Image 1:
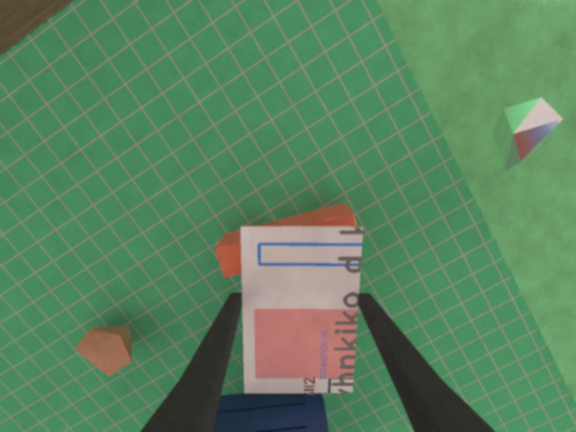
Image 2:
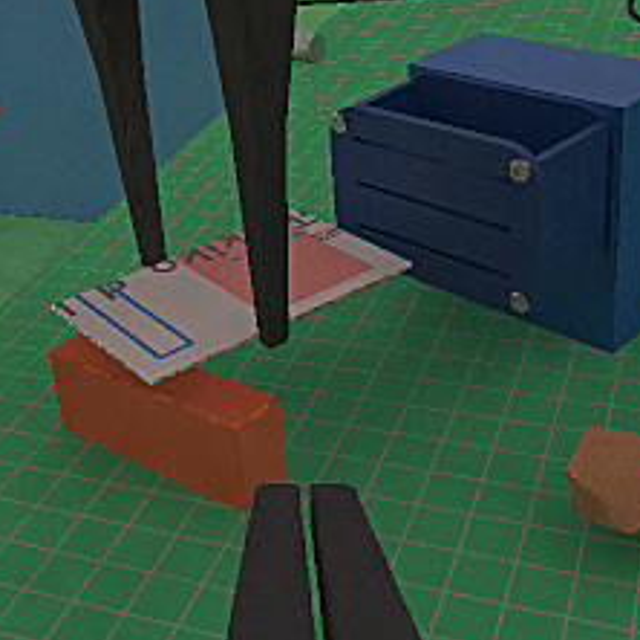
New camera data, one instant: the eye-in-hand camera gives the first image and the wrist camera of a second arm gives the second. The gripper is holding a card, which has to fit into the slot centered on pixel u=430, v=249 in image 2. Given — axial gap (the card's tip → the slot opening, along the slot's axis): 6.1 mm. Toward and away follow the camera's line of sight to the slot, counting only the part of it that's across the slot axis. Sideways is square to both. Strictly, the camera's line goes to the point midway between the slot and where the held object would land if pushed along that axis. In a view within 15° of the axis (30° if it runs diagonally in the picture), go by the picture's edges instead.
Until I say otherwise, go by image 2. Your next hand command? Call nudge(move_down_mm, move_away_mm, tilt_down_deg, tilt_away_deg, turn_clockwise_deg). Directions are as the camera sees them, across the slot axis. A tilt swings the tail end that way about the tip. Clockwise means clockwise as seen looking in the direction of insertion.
nudge(14.6, -20.1, 5, -6, 1)
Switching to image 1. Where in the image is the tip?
[298, 392]
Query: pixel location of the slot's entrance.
[251, 408]
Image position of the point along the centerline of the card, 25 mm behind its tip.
[299, 348]
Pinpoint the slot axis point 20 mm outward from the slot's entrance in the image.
[245, 374]
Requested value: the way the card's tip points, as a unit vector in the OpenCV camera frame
[-0.01, 0.98, 0.22]
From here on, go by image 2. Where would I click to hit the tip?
[351, 235]
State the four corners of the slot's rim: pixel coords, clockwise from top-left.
[361, 223], [507, 273], [507, 278], [361, 227]
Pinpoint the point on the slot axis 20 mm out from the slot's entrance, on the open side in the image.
[383, 276]
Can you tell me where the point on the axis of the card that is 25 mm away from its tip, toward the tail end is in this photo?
[284, 263]
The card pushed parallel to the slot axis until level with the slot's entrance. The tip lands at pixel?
[365, 228]
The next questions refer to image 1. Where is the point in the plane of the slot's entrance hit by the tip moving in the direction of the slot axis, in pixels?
[299, 403]
